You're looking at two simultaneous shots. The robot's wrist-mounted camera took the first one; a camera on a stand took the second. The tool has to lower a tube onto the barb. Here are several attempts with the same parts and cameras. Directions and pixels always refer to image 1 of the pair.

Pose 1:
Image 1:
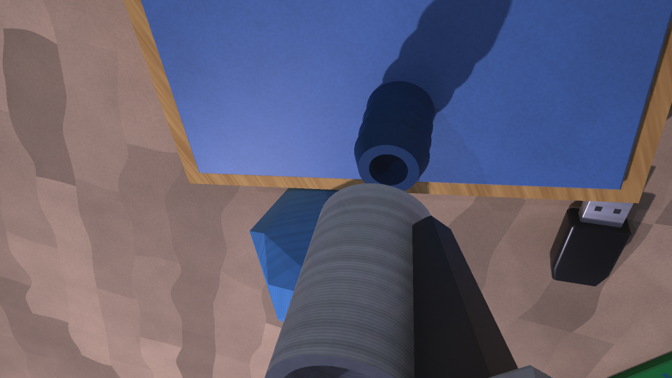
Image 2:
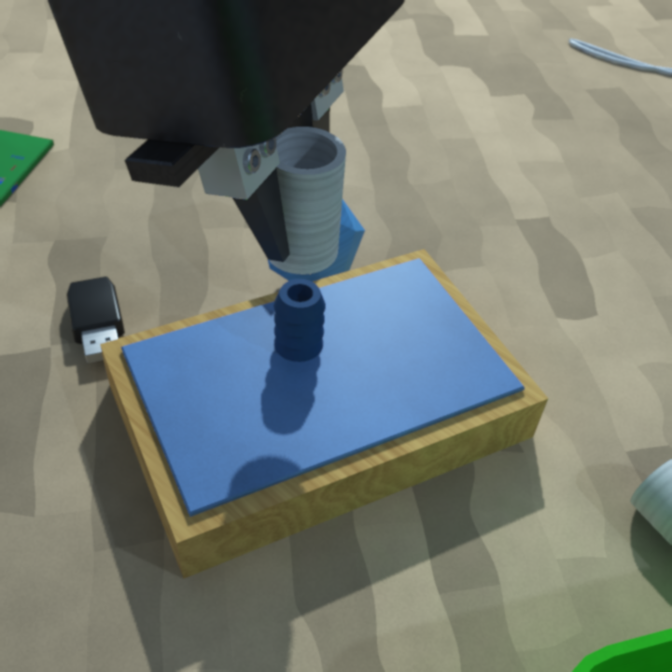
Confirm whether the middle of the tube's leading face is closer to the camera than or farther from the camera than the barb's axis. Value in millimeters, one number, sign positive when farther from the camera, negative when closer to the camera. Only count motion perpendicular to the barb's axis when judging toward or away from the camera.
-0.2

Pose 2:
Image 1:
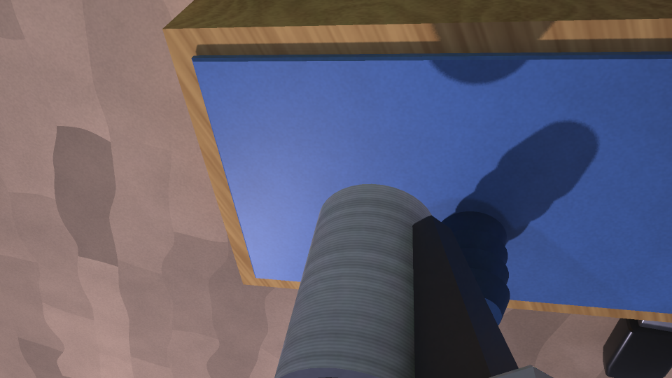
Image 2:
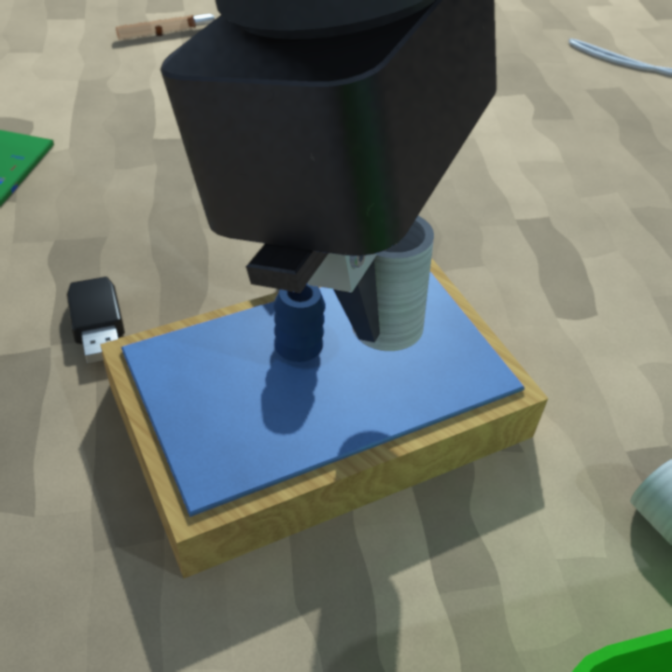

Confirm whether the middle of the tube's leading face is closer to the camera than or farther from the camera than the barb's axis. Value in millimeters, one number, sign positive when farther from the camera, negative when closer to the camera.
-23.1
